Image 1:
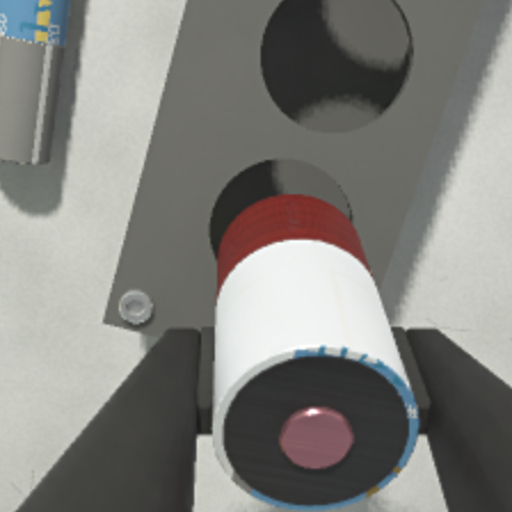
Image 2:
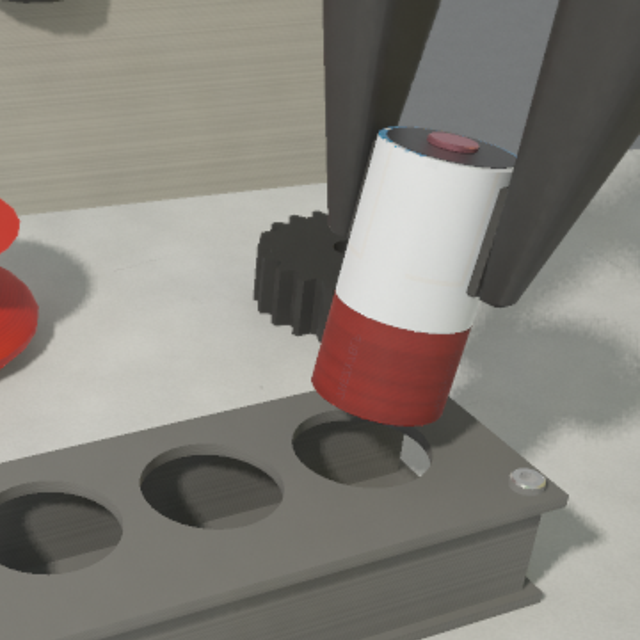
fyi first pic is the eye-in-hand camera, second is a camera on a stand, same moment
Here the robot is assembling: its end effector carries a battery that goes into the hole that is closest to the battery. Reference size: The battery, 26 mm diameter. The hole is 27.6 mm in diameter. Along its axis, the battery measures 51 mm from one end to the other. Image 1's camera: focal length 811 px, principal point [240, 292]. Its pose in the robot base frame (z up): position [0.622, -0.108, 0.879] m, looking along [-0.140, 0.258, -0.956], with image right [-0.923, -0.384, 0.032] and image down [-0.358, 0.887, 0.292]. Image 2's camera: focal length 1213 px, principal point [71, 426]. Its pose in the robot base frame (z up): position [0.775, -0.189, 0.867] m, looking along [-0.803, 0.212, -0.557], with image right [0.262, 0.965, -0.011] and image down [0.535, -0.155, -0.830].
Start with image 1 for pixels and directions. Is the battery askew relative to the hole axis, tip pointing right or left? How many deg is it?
right, 1°
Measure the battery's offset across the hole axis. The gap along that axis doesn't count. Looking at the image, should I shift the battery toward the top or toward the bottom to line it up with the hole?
Shift it toward the top of the image.
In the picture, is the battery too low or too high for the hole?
It's too low in the picture.
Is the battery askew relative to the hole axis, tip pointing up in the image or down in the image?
up
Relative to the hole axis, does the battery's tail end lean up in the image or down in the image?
down
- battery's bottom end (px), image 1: [290, 261]
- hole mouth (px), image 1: [281, 231]
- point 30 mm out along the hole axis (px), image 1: [297, 273]
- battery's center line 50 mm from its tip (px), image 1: [315, 434]
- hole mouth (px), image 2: [361, 446]
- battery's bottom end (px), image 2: [376, 395]
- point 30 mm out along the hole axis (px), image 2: [381, 314]
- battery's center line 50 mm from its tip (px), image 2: [451, 146]
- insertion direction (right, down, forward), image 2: [0.01, 0.83, 0.56]
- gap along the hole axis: 10.6 mm
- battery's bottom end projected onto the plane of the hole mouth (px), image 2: [369, 439]
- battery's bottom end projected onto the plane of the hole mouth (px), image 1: [285, 247]
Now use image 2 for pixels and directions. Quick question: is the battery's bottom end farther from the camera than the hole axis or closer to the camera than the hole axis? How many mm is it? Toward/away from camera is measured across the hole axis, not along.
farther, 3.0 mm
